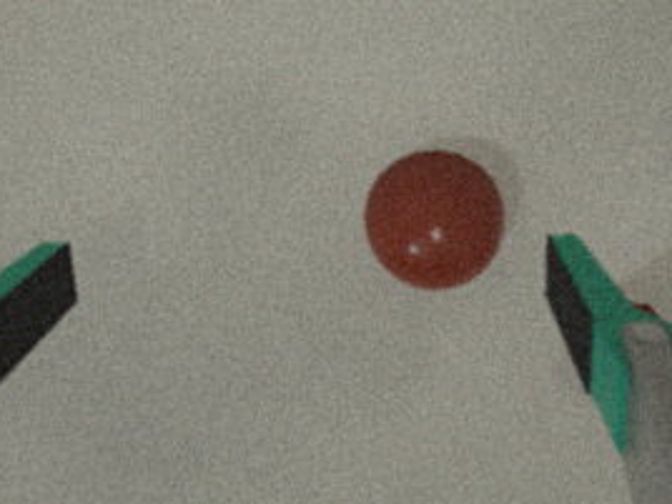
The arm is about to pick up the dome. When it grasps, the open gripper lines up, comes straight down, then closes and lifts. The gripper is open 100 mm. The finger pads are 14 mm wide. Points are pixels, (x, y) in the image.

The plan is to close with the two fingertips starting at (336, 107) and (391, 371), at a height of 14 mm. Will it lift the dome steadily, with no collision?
No
